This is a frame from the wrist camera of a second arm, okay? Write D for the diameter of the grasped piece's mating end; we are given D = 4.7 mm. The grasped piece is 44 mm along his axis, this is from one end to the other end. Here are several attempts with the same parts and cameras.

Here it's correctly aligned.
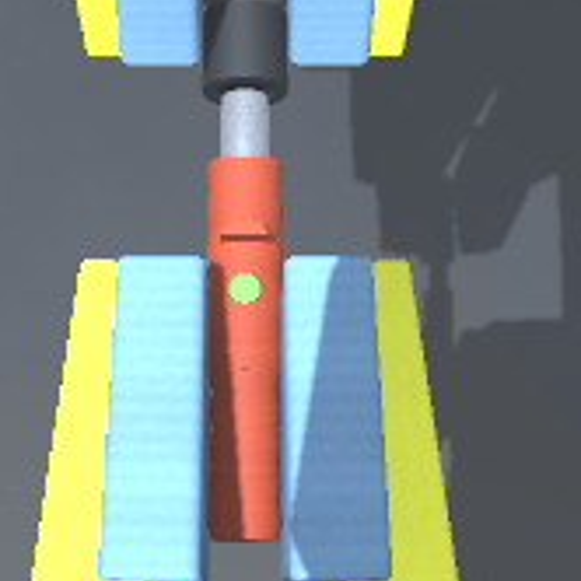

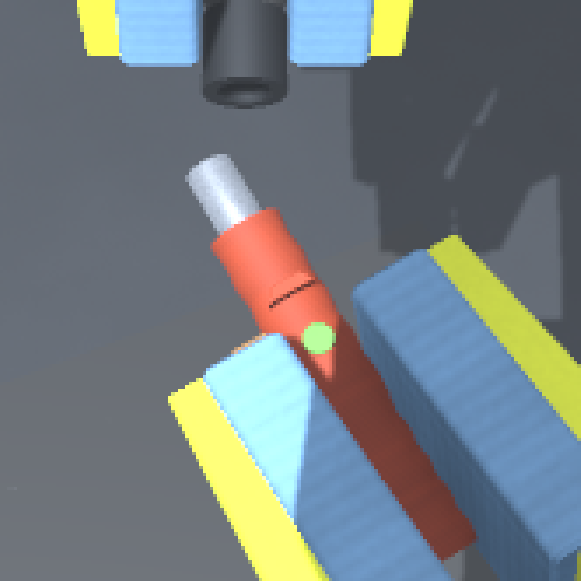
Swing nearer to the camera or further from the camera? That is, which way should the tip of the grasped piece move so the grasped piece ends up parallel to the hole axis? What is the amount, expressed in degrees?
1° nearer
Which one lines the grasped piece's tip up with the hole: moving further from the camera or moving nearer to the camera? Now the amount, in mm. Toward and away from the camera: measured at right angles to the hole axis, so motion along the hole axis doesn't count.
1.7 mm further
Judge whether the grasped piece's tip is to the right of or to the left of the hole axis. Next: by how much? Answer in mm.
3.7 mm left
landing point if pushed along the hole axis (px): [208, 86]

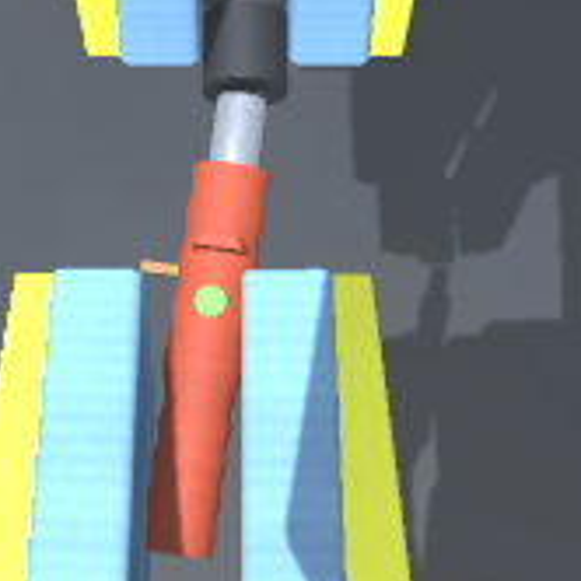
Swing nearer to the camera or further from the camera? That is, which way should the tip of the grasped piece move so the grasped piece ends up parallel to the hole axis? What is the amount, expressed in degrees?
3° further
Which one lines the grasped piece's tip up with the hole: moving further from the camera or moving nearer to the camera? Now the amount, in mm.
4.3 mm further
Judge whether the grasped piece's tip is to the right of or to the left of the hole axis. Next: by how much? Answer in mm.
0.3 mm left
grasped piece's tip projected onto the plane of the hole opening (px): [242, 76]

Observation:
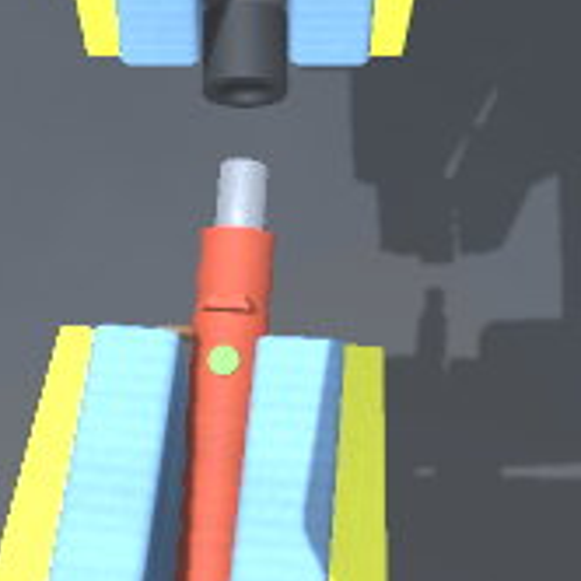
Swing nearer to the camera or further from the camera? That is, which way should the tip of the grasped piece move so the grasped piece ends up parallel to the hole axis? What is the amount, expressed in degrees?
1° further
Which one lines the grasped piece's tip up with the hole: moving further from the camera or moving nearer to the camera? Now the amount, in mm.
3.1 mm nearer
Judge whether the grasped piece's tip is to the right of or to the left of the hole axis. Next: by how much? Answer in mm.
0.1 mm left
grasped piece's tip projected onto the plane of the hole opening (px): [244, 103]

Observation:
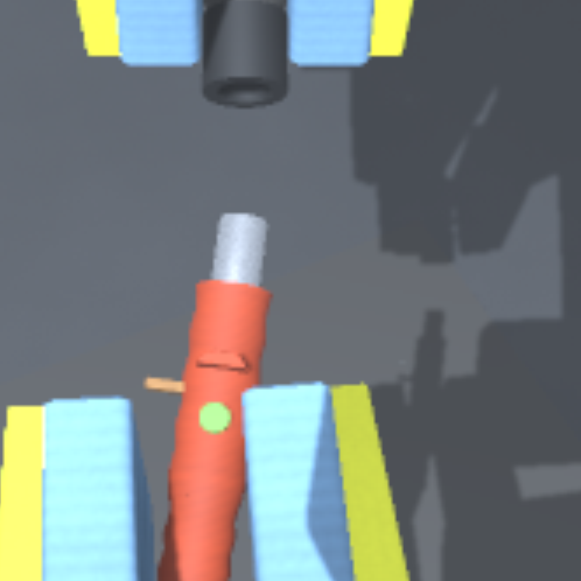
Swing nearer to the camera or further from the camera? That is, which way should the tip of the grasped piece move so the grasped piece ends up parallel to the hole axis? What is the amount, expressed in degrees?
0°
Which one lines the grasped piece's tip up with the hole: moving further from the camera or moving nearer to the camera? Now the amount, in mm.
3.1 mm nearer
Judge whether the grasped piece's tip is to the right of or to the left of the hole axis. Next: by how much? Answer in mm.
0.1 mm left
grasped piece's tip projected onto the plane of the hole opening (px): [244, 103]

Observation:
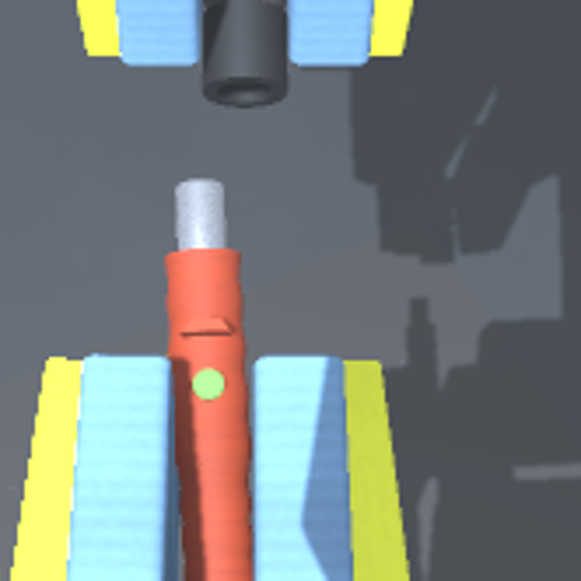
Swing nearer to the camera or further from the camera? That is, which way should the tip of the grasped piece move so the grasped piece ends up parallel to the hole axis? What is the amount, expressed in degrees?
0°
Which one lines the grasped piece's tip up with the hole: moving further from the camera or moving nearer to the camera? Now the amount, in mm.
2.1 mm nearer
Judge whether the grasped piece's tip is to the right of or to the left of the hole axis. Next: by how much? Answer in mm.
4.5 mm left
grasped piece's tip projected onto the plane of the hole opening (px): [200, 99]

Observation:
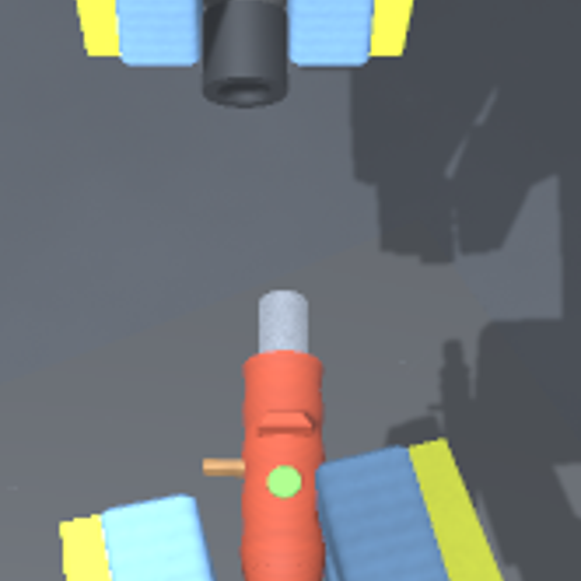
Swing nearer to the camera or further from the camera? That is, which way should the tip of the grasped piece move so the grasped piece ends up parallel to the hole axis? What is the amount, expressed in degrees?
18° nearer
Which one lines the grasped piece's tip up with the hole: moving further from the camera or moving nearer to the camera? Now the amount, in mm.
1.6 mm nearer
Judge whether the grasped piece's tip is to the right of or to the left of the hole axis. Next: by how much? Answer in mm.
3.7 mm right
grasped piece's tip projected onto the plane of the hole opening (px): [281, 98]

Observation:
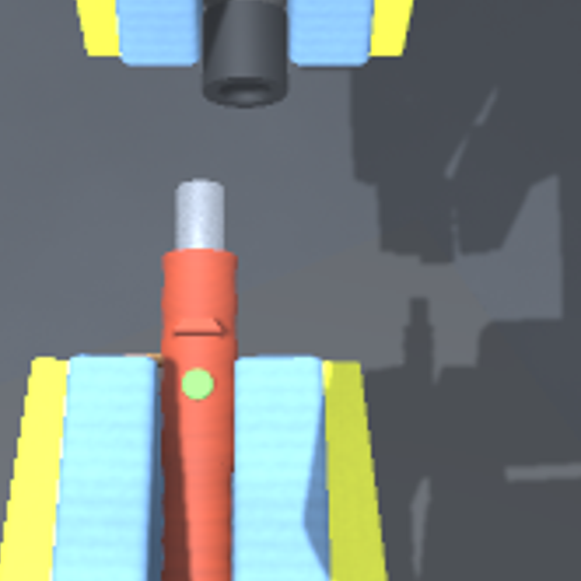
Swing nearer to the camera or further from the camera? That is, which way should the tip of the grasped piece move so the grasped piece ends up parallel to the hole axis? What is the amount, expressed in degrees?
0°
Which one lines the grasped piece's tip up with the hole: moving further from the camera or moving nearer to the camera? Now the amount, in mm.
3.0 mm nearer
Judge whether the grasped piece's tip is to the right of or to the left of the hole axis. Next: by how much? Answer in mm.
4.3 mm left
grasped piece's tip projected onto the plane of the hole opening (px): [202, 102]
